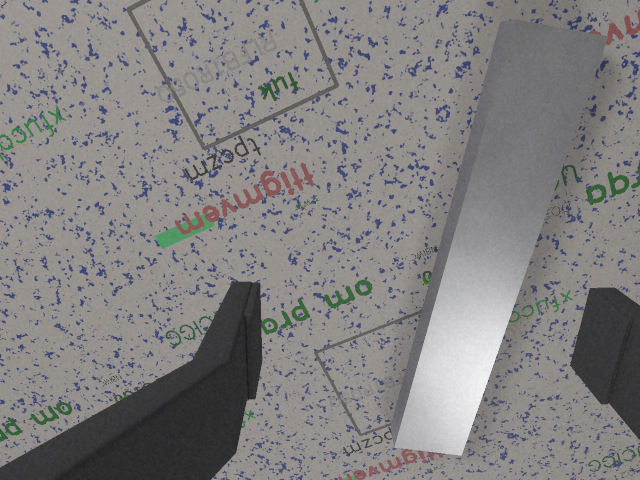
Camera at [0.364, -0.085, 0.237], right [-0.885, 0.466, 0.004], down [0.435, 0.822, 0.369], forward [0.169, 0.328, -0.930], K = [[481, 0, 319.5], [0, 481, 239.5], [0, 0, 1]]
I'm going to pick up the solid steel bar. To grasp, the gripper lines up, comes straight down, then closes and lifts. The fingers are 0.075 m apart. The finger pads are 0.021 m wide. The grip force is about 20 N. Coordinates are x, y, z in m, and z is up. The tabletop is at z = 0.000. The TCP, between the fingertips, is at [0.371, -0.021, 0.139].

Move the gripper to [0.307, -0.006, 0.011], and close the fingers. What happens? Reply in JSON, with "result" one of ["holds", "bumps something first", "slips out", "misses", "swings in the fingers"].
{"result": "swings in the fingers"}
